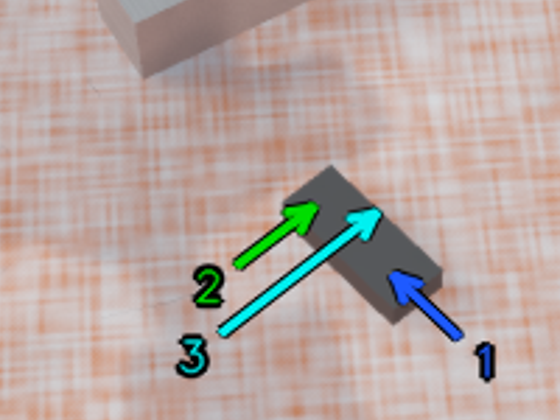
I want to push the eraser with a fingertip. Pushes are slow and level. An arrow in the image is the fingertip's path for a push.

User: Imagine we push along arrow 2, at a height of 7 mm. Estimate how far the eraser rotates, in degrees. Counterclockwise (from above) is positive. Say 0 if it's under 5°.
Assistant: -27

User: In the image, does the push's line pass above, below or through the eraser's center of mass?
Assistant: Above it

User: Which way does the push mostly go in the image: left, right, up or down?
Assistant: right

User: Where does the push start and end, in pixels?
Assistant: From (238, 264) to (312, 207)
